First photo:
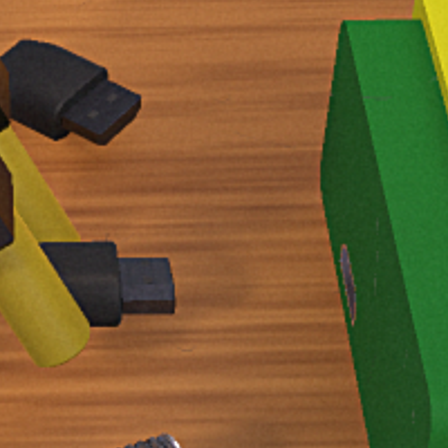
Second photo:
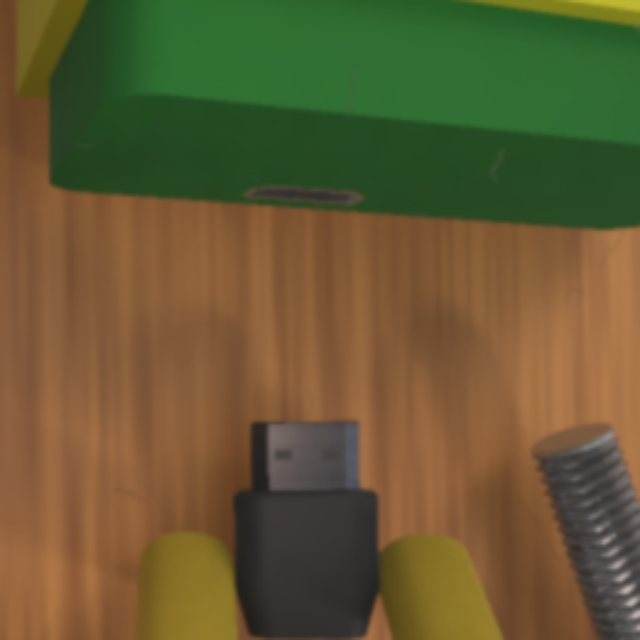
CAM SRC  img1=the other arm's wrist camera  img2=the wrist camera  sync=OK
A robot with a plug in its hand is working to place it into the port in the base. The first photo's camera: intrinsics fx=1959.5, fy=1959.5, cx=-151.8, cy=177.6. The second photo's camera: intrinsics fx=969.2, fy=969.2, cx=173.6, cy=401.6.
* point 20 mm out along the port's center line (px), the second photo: [306, 347]
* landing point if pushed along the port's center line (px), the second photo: [305, 195]
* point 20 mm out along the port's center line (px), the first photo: [228, 281]
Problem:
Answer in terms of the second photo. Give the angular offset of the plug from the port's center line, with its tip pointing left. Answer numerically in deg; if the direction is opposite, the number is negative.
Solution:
+0.6
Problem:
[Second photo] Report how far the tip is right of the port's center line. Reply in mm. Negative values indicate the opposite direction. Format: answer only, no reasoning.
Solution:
-0.2
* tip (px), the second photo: [304, 421]
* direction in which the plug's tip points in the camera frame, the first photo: [1.00, -0.02, -0.06]
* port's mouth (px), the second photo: [306, 194]
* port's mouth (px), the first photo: [348, 280]
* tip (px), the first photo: [171, 282]
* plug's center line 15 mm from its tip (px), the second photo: [305, 536]
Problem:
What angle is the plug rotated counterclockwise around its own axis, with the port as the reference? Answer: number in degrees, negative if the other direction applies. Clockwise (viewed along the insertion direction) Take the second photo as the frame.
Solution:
+17.6
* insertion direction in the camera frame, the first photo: [1.00, -0.01, -0.07]
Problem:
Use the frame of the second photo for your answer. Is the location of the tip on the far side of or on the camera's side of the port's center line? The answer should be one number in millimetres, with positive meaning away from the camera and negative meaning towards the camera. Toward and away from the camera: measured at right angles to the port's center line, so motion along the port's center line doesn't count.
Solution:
+0.1
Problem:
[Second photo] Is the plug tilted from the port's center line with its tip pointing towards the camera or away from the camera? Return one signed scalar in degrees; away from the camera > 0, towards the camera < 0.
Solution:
-0.3
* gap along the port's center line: 29.6 mm
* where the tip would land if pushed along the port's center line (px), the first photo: [348, 280]
